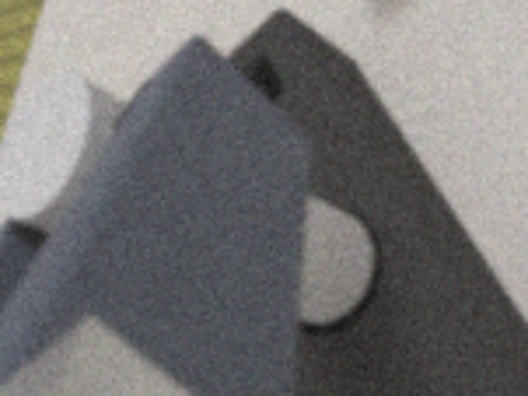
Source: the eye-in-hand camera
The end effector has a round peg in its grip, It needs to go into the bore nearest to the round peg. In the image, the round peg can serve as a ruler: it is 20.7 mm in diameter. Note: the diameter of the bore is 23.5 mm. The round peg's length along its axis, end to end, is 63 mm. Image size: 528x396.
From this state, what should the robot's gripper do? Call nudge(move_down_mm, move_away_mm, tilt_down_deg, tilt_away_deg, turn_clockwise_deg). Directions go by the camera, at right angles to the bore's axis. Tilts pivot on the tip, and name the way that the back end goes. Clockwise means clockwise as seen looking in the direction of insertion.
nudge(0.7, 0.5, 0, 0, 0)
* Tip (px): x=324, y=266
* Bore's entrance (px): x=326, y=271
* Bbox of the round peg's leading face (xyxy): [281, 213, 372, 321]
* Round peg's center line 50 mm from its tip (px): x=113, y=177
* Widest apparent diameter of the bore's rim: 126 px
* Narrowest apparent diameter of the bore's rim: 98 px
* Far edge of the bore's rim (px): x=282, y=254
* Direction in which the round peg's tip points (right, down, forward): [0.58, 0.47, 0.67]
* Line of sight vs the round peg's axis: 39°
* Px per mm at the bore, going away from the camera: 4.2
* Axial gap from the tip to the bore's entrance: 1.4 mm
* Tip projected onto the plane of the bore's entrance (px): x=329, y=268
